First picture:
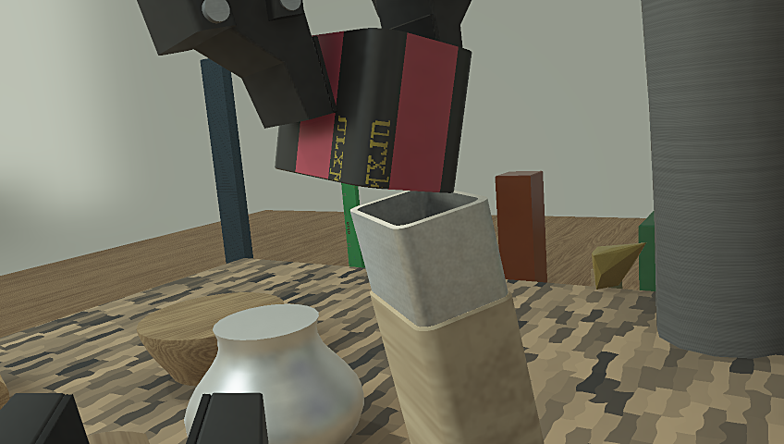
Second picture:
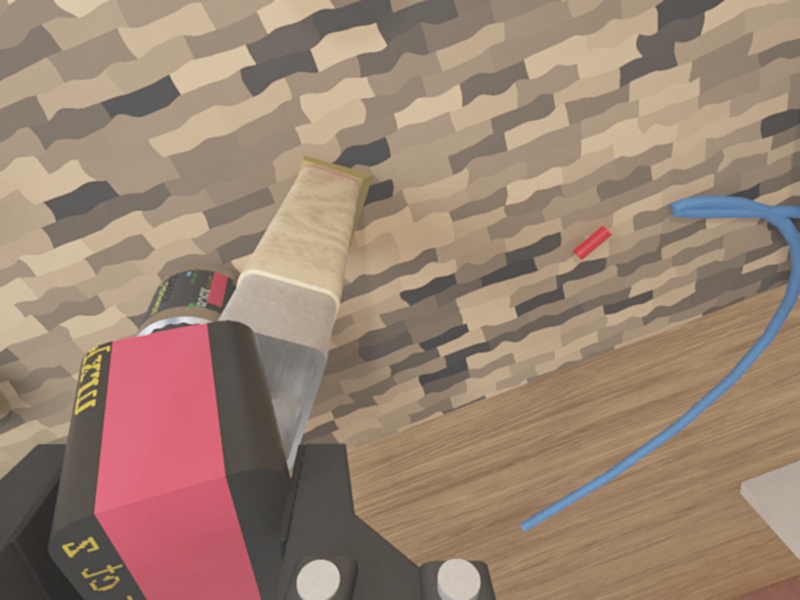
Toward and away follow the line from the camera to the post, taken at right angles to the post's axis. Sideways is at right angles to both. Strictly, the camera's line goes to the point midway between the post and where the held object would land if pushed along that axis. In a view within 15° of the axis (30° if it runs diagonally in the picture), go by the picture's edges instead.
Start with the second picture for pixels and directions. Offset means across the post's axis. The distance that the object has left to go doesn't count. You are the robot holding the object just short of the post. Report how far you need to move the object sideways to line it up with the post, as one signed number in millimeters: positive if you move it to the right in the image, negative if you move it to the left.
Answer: +10.6 mm
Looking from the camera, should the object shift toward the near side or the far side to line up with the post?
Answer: Far side
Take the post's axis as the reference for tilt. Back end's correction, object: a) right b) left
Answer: b
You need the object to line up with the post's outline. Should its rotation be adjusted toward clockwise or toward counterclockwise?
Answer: It should be adjusted toward clockwise.
